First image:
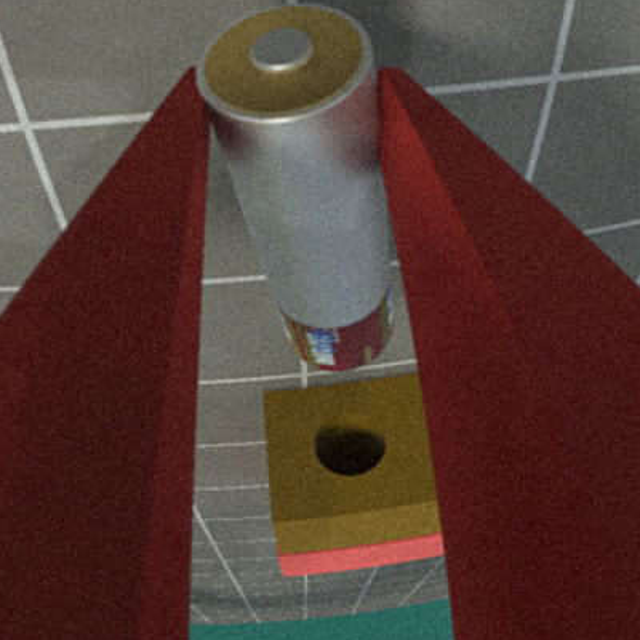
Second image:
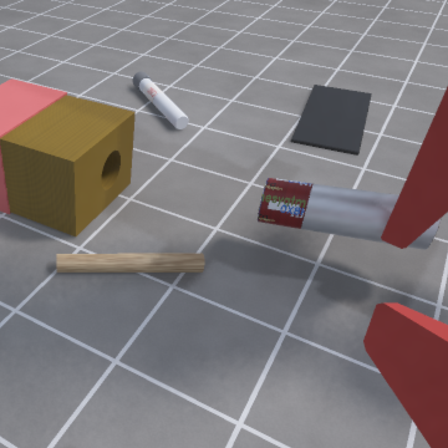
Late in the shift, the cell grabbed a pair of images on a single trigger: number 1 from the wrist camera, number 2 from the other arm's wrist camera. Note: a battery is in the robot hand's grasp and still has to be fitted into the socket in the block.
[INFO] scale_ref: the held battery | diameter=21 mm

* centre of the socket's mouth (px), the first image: (350, 444)
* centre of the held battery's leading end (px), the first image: (340, 324)
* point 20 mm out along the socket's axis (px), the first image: (352, 418)
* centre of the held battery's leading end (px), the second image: (262, 199)
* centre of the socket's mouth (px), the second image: (111, 170)
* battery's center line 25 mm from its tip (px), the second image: (318, 208)
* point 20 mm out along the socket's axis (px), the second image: (143, 180)
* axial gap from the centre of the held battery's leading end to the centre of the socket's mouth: 0.0806 m
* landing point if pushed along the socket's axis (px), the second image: (115, 156)
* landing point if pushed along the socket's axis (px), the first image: (336, 462)

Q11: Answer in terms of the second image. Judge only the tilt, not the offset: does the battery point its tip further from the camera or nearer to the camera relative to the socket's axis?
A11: nearer

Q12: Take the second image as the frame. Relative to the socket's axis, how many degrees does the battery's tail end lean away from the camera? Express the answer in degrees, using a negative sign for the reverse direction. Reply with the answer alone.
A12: 2

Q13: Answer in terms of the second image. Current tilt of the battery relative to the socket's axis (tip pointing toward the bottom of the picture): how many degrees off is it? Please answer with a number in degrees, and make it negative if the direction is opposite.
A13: 8

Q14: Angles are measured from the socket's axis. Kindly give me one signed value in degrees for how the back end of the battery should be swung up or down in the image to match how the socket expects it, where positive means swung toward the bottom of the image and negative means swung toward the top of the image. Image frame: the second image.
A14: +8°

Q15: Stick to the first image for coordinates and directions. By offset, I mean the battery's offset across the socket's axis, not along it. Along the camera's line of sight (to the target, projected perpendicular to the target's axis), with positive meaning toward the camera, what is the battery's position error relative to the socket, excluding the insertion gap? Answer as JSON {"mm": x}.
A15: {"mm": 6.4}

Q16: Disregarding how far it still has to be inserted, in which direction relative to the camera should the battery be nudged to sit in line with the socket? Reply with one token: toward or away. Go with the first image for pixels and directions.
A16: away
